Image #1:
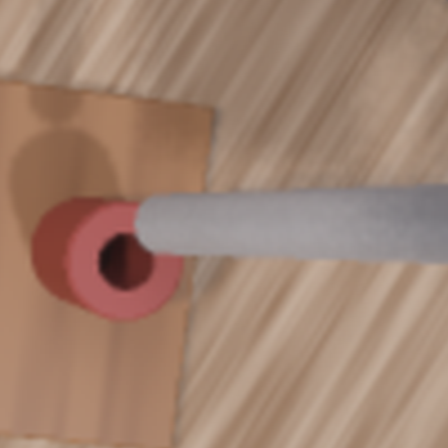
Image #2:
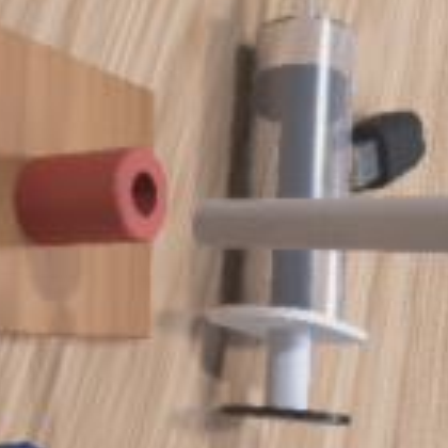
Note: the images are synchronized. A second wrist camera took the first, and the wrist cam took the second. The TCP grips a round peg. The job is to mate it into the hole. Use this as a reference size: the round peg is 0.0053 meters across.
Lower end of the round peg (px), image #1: (159, 223)
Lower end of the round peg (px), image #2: (206, 224)
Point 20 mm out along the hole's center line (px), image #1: (198, 280)
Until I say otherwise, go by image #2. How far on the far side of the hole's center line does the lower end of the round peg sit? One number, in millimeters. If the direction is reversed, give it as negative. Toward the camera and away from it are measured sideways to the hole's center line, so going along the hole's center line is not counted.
-1
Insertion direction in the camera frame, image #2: [-0.83, 0.05, 0.55]
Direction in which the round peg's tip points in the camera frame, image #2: [-0.65, 0.00, 0.76]
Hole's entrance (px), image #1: (126, 261)
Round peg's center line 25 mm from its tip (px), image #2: (394, 224)
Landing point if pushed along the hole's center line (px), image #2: (144, 227)
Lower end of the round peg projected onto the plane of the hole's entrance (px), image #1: (130, 219)
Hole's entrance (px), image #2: (144, 193)
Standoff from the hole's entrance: 9 mm
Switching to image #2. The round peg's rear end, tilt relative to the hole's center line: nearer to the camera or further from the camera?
Nearer
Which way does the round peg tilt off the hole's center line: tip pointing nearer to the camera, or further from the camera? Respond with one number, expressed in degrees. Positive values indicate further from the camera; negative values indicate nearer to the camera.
+16
